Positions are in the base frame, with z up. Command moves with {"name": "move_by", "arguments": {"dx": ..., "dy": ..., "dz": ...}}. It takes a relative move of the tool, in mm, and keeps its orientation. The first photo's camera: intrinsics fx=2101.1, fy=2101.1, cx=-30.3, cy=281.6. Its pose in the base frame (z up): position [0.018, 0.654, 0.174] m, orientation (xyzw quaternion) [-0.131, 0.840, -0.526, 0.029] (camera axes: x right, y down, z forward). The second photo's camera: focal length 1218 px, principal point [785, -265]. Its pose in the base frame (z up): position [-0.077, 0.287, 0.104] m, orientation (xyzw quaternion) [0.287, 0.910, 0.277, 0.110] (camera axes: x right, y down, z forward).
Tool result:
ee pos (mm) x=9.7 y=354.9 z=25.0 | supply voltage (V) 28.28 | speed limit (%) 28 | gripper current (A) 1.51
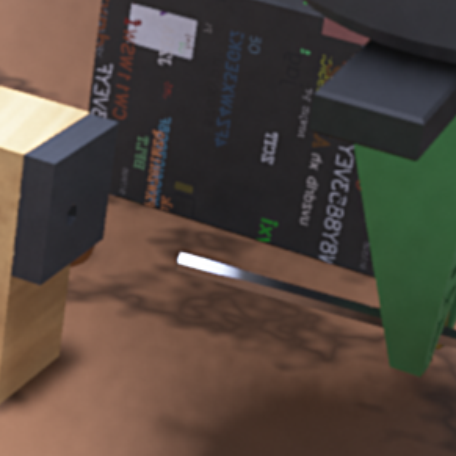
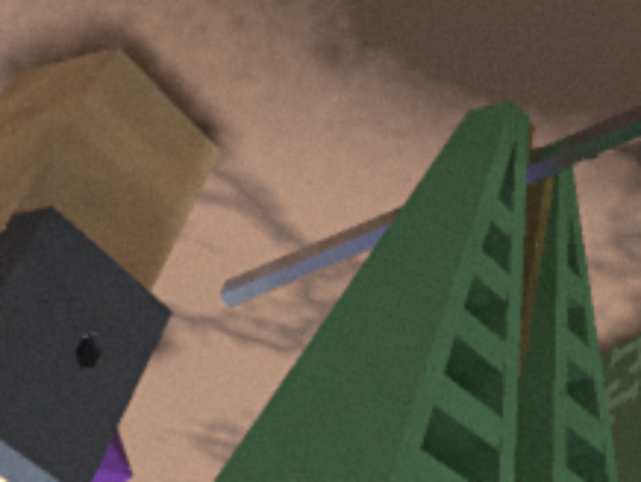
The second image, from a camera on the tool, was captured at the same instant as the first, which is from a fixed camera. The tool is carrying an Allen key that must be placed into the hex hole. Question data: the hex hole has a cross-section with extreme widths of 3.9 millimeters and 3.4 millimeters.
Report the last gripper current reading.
1.51 A
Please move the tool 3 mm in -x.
{"name": "move_by", "arguments": {"dx": -3.0, "dy": 0.0, "dz": 0.0}}
